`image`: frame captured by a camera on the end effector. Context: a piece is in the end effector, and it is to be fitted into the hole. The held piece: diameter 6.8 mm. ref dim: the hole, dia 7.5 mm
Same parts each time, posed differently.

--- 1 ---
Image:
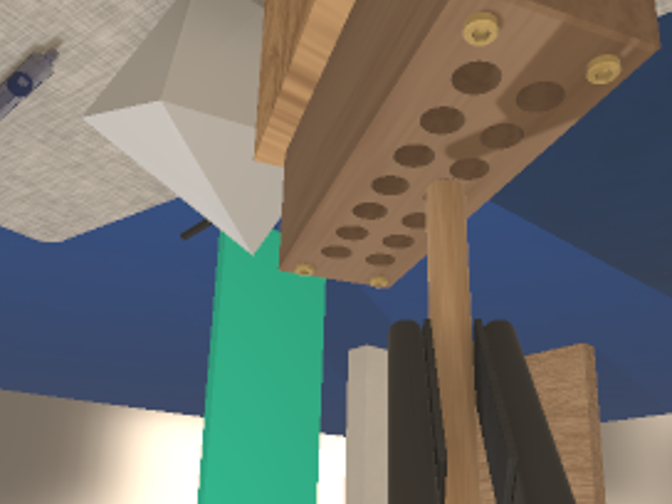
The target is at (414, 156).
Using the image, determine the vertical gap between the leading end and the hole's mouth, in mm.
6.1 mm

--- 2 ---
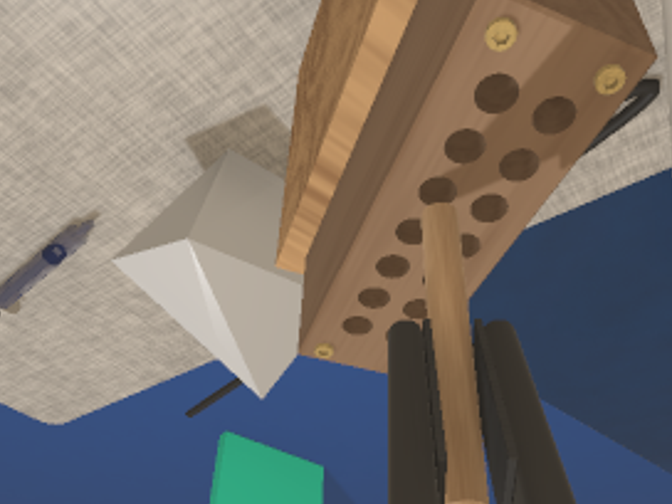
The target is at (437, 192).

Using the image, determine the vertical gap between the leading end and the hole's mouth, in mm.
5.8 mm

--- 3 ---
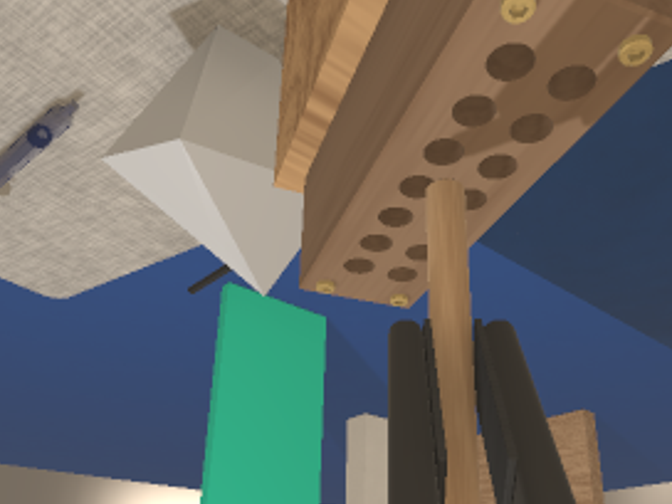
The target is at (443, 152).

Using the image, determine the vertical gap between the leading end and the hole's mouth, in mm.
7.5 mm

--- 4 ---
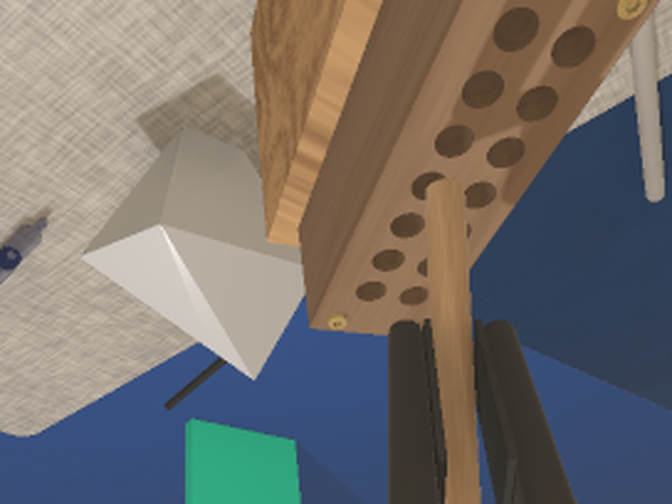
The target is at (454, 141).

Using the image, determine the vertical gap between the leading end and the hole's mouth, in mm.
10.5 mm

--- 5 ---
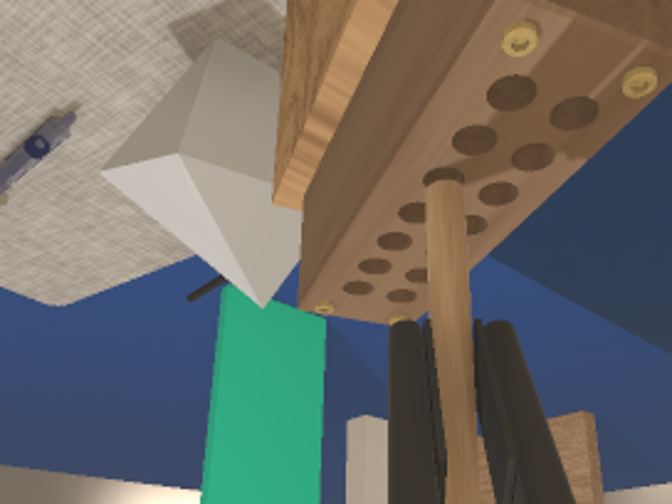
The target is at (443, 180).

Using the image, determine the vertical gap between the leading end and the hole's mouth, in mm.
1.7 mm
